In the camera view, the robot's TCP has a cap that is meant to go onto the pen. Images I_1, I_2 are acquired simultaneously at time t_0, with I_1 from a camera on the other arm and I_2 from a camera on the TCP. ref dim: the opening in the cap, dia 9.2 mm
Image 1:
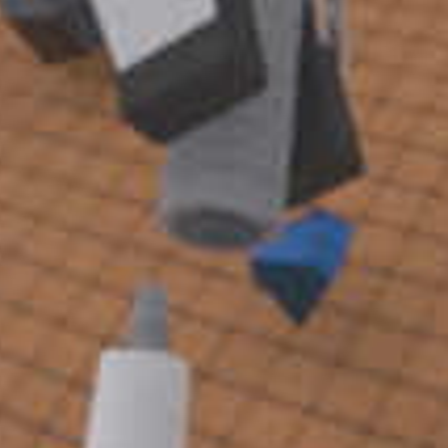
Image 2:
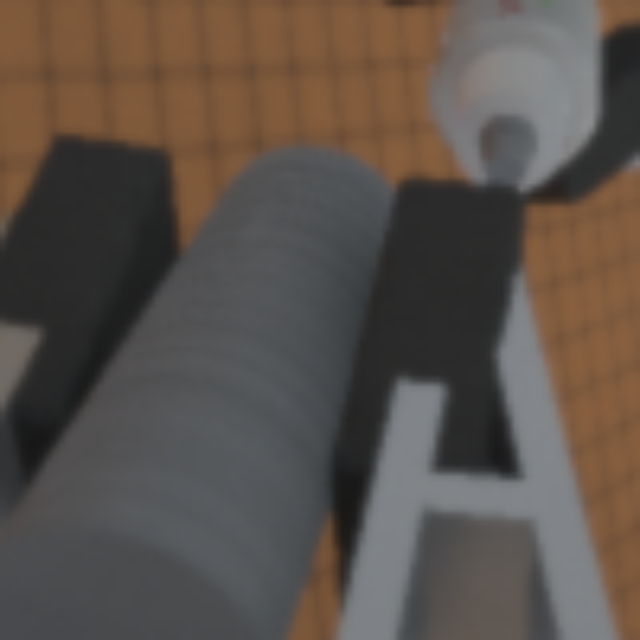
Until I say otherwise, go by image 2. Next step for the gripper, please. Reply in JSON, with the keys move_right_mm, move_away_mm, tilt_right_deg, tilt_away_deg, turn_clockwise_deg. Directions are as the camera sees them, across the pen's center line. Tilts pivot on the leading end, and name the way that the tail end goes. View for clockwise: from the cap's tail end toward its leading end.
{"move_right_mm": 9.7, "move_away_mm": -3.5, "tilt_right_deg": 2, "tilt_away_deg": -2, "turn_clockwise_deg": 0}
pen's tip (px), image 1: (153, 288)
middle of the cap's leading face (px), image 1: (219, 230)
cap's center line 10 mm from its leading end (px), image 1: (229, 132)
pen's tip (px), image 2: (504, 173)
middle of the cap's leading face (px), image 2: (315, 236)
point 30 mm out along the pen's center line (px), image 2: (477, 395)
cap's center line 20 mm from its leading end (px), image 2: (235, 401)
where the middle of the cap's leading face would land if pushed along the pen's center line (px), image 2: (335, 184)
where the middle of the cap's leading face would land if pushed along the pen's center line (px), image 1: (209, 323)
